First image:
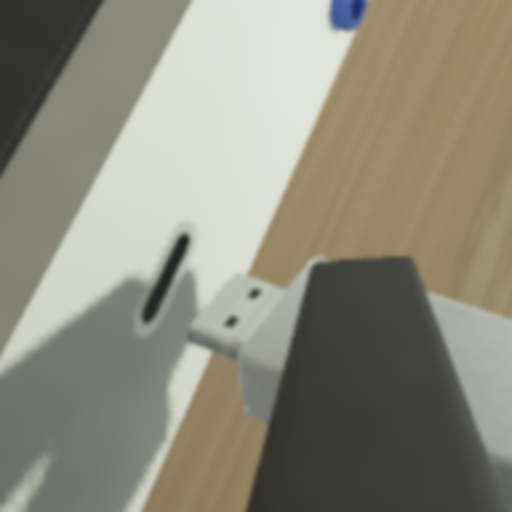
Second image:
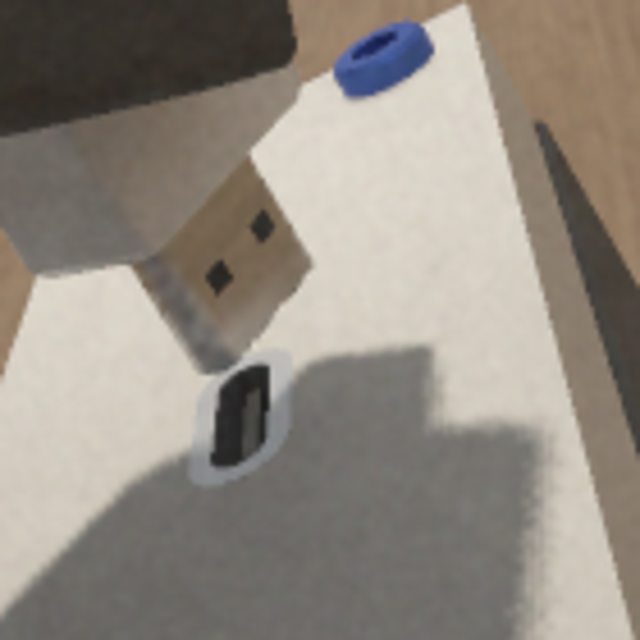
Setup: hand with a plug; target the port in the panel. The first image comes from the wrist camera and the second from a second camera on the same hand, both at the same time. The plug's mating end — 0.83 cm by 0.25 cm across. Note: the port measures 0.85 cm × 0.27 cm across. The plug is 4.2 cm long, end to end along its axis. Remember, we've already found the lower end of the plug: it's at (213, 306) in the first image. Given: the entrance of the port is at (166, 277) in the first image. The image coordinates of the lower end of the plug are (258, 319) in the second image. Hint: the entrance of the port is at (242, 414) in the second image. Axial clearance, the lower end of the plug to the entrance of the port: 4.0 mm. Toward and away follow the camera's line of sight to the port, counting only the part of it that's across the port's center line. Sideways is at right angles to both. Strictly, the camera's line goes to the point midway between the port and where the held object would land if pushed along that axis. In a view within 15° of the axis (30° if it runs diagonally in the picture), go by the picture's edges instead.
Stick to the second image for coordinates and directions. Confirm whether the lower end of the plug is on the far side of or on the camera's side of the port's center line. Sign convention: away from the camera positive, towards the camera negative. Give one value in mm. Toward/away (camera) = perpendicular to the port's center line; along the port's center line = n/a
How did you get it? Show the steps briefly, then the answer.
The second image: tip at (258, 319), port at (242, 414)
The first image: tip at (213, 306), port at (166, 277)
Let g be the gap along the axis, d the offset away from the second image's camera, and s the offset to the right in the second image
s ≈ 2.8 mm
In the second image it looks 3.0 mm out along the axis: 0.91 g + 0.41 d - 0.01 s = 3.0
In the first image it looks 1.0 mm across the axis (down is positive): -0.99 d - 0.16 s = 1.0
Solving: g = 4.0 mm, d = -1.5 mm
Answer: -1.5
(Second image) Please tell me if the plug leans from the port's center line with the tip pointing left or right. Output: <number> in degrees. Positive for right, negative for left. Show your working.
Tip at (258, 319)
10 mm back along its center line: (139, 125)
If it were straight, that would be at (139, 125)
The difference has a component of 0.0 px left
At about 24.02 px/mm, that's 0.0 / 24.02 = 0.0 mm
Its tail end leans asin(0.0 / 10) = 0° that way
Answer: 0
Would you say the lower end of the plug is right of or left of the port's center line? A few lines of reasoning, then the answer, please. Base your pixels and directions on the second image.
Tip at (258, 319), port at (242, 414)
Gap along the axis ≈ 4.0 mm
Pushed straight in, it lands at (304, 393)
Its miss has a component of 64.2 px right
Scale that way ≈ 23.04 px/mm
Offset = 64.2 / 23.04 = 2.8 mm
Answer: Right
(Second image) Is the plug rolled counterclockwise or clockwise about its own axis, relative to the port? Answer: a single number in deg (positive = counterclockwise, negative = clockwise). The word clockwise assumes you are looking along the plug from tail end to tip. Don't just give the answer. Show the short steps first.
Across its tip, its midline runs from (209, 378) to (304, 263)
Matched to the port, that would run from (255, 364) to (261, 277)
So it's rolled about 32° clockwise
Answer: -32
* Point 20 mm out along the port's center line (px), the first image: (364, 349)
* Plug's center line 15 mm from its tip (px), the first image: (361, 361)
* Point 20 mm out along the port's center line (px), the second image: (4, 34)
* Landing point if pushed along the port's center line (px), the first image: (177, 293)
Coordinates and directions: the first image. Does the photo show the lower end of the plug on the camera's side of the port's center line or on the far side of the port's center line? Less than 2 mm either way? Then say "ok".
Far side
